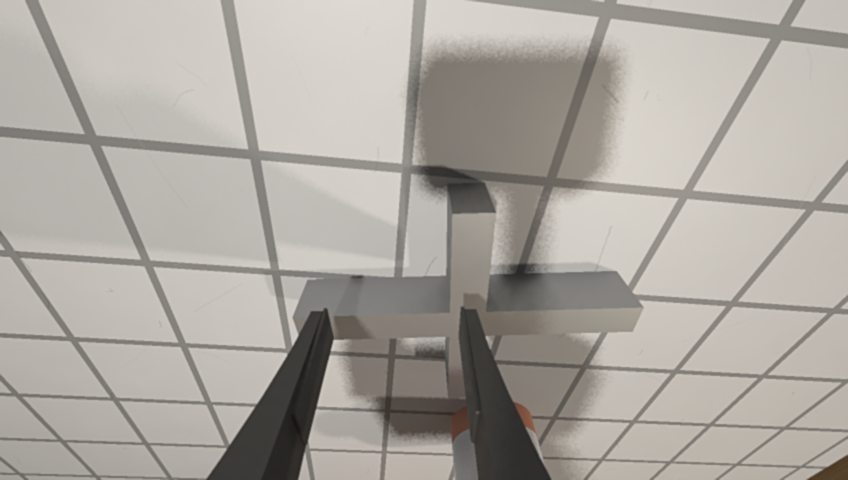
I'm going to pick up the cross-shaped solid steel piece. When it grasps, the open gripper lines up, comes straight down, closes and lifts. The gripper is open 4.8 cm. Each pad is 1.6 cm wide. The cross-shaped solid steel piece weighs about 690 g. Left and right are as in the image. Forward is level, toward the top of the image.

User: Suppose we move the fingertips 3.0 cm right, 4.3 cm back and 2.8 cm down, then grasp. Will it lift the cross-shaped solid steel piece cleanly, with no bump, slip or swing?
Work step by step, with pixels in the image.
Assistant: Open fingertips: (414, 338) and (508, 337)
Their height above the table: 0.9 cm
Way in: clear.
The fingers overlap it by 1.5 cm from their tips.
Width at the pads: 1.4 cm
Once gripped, the pads press on it head-on.
Weight: about 690 g
Center of mass: (464, 304), 2.7 cm horizontally from the middle of where it's gripped
The pads can hold that.
Answer: Yes
